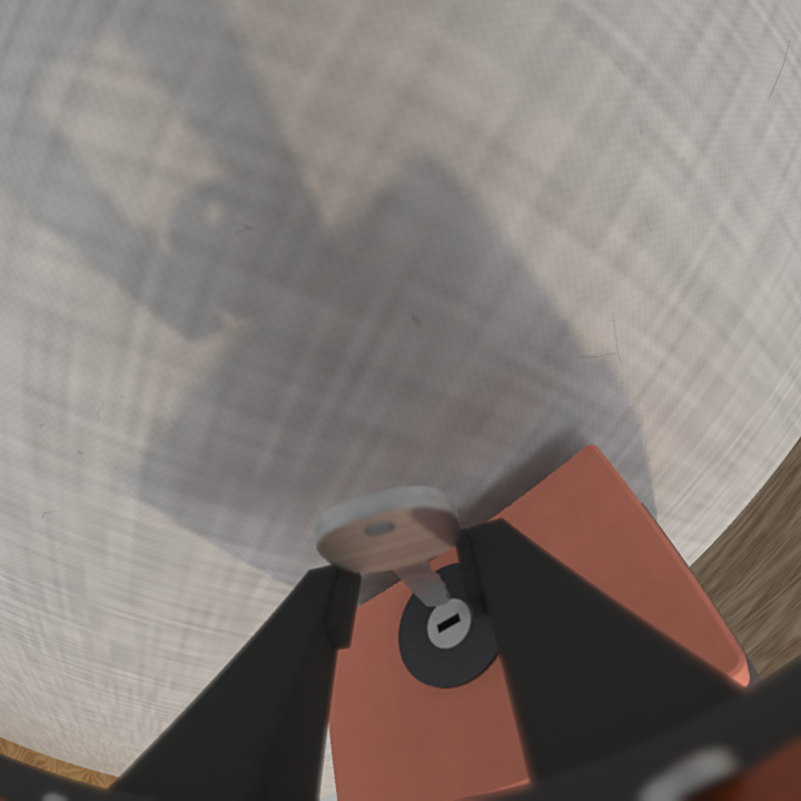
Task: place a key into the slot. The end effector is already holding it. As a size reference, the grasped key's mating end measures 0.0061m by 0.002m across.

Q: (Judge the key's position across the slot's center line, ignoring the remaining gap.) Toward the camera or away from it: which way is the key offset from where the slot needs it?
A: Away

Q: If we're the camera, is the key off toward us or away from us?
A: away from us

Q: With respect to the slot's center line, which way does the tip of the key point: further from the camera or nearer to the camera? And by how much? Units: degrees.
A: further, 28°

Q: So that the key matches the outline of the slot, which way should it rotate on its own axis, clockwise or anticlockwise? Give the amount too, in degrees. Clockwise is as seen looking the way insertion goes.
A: anticlockwise, 7°

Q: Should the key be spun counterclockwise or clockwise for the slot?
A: Counterclockwise

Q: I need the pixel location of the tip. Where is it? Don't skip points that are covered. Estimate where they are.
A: (441, 601)

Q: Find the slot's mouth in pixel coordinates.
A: (448, 623)

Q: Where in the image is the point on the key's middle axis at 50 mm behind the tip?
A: (373, 512)

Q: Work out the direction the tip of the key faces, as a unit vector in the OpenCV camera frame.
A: [0.25, 0.62, 0.75]

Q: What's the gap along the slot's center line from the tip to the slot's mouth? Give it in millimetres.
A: 4.4 mm

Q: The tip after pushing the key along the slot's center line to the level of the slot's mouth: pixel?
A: (452, 606)
